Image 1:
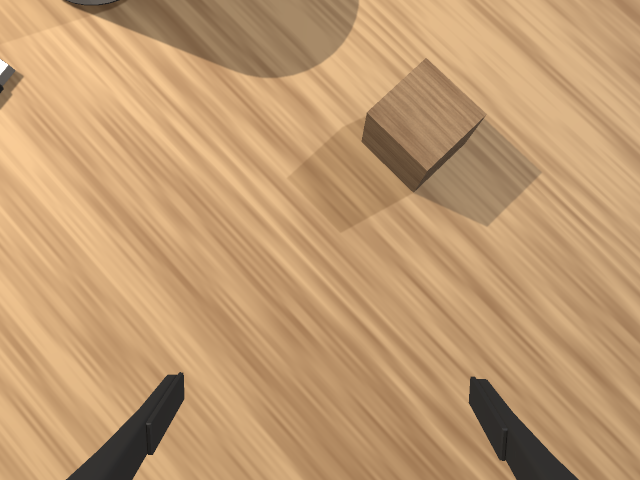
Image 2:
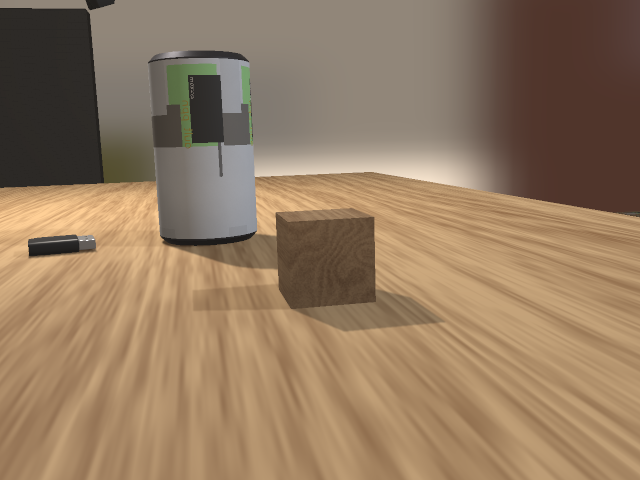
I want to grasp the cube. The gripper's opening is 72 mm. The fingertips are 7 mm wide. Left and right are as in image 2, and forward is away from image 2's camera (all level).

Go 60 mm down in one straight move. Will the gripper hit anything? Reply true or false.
false
